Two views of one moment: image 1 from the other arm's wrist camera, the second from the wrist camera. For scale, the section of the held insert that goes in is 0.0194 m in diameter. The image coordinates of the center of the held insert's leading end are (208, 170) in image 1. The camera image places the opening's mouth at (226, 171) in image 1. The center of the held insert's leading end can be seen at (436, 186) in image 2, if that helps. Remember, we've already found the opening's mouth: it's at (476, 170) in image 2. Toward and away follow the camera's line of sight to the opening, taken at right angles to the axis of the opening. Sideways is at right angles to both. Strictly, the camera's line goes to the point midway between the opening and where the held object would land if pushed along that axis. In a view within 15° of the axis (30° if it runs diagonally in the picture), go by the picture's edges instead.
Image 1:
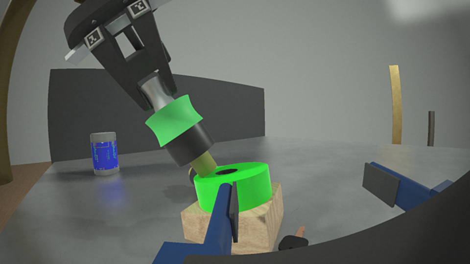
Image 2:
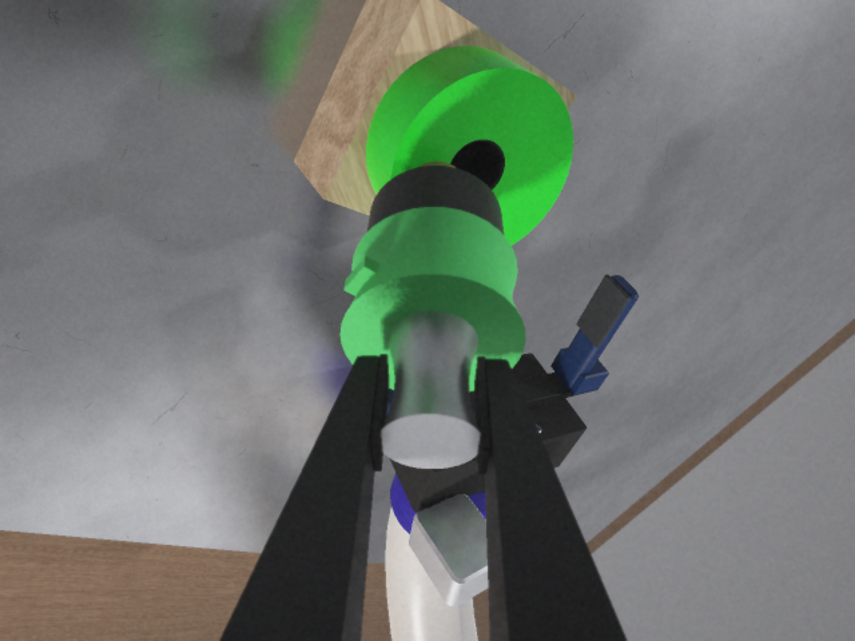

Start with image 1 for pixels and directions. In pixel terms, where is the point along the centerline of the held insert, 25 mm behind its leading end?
(192, 148)

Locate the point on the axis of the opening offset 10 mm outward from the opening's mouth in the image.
(224, 161)

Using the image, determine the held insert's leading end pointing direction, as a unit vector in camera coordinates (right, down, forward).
[0.53, 0.83, 0.19]

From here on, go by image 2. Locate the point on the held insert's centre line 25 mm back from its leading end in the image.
(435, 235)

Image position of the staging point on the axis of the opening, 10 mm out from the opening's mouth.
(490, 183)

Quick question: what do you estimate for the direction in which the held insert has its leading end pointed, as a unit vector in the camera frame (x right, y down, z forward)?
[0.02, -0.73, 0.68]

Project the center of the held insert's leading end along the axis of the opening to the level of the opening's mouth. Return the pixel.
(432, 181)

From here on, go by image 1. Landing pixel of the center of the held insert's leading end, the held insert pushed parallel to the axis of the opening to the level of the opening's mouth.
(209, 175)

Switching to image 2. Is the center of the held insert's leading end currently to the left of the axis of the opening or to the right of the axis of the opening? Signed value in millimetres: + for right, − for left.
-12.7

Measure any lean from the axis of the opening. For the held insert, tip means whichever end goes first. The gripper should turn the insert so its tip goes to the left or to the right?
So the tip goes to the left.

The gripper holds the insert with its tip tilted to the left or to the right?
The tip is tilted to the right.

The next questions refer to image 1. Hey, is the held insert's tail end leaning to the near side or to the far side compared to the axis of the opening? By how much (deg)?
8° to the near side

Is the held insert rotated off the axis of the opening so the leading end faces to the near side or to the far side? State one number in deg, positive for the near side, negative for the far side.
-8
